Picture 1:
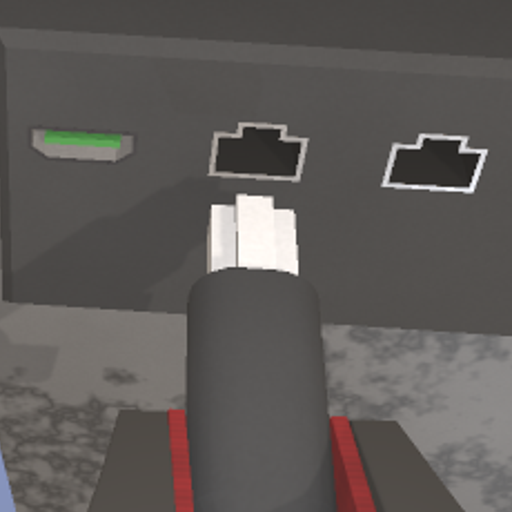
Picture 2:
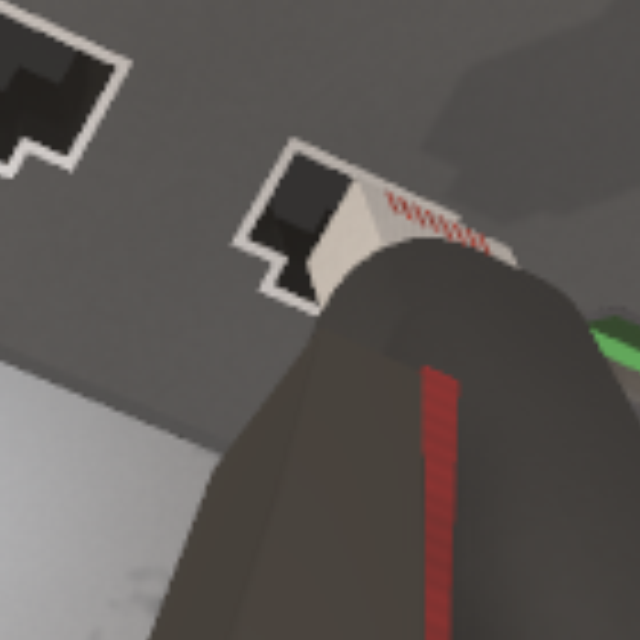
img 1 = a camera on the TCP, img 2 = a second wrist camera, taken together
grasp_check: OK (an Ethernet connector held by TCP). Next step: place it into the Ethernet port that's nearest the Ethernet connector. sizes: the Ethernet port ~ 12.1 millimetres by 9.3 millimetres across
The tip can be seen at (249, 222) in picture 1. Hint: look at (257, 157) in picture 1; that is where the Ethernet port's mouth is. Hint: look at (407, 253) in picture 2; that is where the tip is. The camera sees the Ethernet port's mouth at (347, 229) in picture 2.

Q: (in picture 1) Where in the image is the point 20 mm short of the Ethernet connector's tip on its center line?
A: (253, 329)

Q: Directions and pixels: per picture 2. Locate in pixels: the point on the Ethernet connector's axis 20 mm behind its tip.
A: (465, 395)

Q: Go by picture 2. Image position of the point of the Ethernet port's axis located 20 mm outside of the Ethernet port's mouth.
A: (394, 353)

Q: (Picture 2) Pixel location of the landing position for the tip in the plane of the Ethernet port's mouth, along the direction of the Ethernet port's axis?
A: (382, 195)

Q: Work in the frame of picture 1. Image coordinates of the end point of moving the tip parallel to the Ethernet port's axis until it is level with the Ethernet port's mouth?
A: (247, 172)

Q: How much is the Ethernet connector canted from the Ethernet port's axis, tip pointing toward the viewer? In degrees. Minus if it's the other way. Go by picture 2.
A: 1.0

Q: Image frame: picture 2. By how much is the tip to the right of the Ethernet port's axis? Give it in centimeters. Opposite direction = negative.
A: 0.32

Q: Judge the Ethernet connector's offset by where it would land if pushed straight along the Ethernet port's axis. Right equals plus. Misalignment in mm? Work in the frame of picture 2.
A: 3.2 mm

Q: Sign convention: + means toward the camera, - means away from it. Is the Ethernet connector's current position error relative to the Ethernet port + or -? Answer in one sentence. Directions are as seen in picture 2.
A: The error is +.

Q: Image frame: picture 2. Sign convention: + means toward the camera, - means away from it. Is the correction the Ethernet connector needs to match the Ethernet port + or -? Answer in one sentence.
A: The correction is -.
